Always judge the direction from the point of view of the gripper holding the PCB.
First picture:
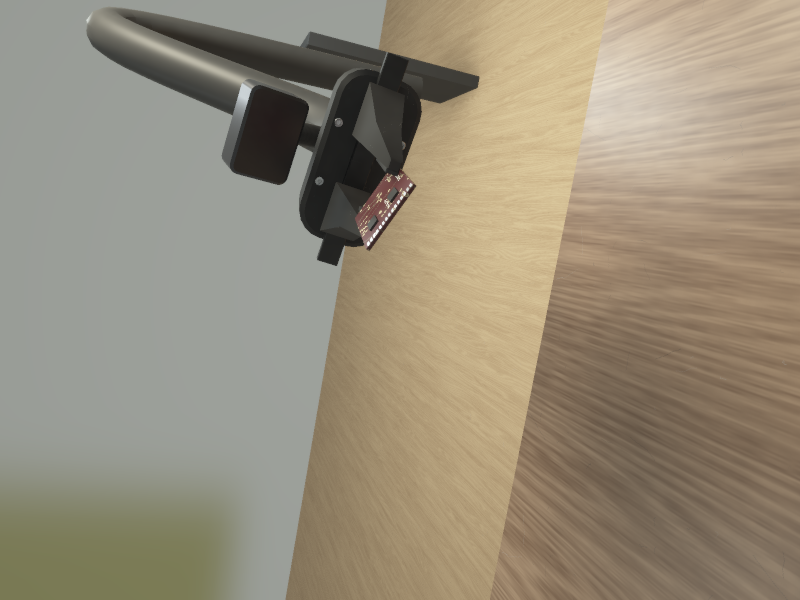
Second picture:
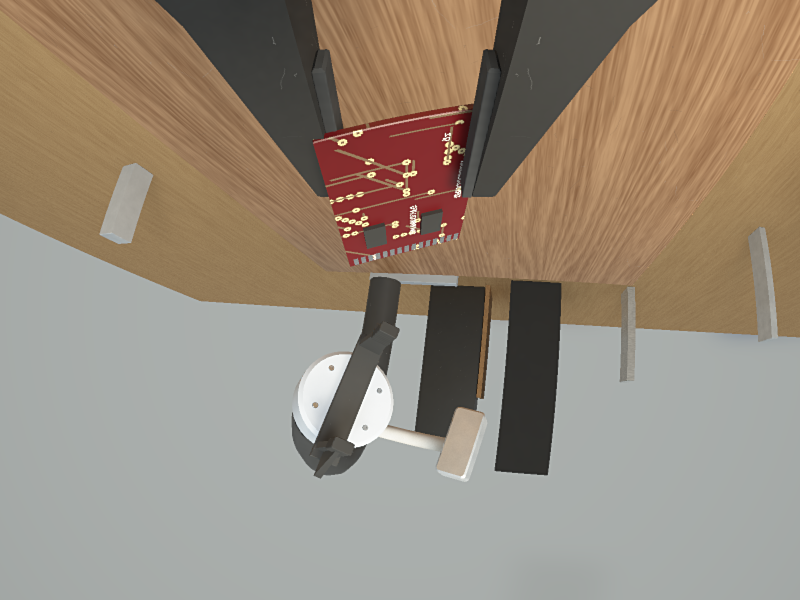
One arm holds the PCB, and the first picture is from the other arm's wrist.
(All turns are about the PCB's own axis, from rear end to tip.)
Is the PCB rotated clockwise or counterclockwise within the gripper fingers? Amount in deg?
counterclockwise, 16.0°
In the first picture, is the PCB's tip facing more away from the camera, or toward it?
toward
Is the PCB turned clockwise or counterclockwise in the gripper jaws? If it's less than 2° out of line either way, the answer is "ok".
counterclockwise
